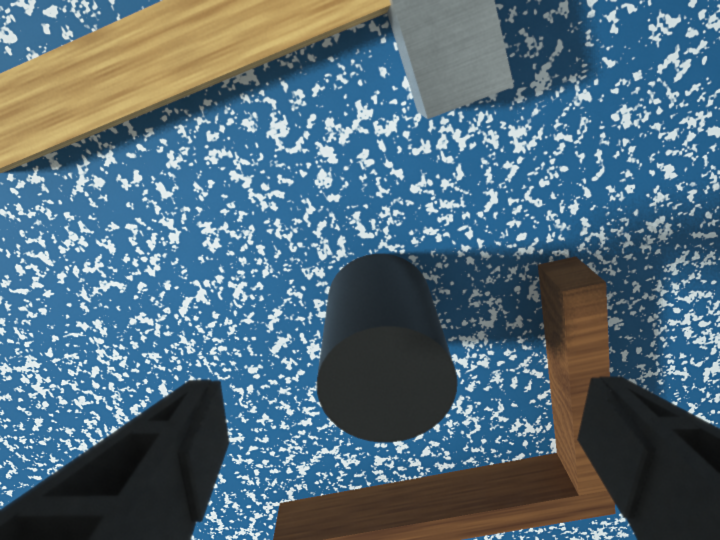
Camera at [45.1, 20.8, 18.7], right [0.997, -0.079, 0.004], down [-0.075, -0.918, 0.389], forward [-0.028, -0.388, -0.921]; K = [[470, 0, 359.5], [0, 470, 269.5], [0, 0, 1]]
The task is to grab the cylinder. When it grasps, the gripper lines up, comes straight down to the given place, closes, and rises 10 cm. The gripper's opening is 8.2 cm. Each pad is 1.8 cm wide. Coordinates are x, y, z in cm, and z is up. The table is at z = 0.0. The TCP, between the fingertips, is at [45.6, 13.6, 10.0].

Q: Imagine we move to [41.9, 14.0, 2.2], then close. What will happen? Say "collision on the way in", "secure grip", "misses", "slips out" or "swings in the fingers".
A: collision on the way in

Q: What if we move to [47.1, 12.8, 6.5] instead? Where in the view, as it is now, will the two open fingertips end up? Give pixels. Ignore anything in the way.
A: [310, 353] and [580, 351]

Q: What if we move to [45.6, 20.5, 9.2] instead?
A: [169, 92] and [600, 89]

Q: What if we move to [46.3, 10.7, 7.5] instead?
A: [288, 430] and [559, 428]

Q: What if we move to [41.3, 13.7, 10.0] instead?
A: [43, 422] and [397, 419]
